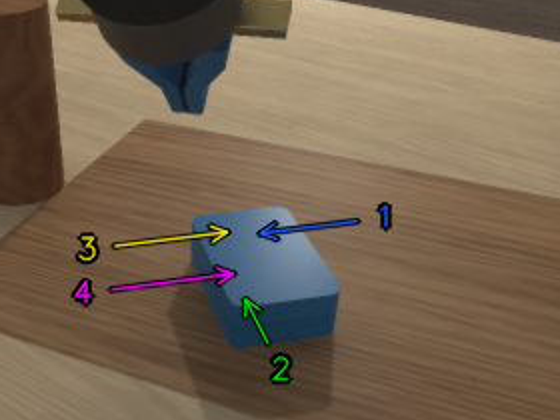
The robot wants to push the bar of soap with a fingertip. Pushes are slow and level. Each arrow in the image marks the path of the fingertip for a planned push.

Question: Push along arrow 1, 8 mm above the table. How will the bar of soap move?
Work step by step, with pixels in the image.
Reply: The push goes from [357, 221] to [260, 233].
In the image, it goes mostly left.
The center of mass is at [259, 272]. Projected to the push's height, it's at [259, 277].
The push's line passes above the center of mass.
Pushing left, above the center of mass, turns it counterclockwise.
Answer: It slides, and turns counterclockwise by about 35° (seen from above).
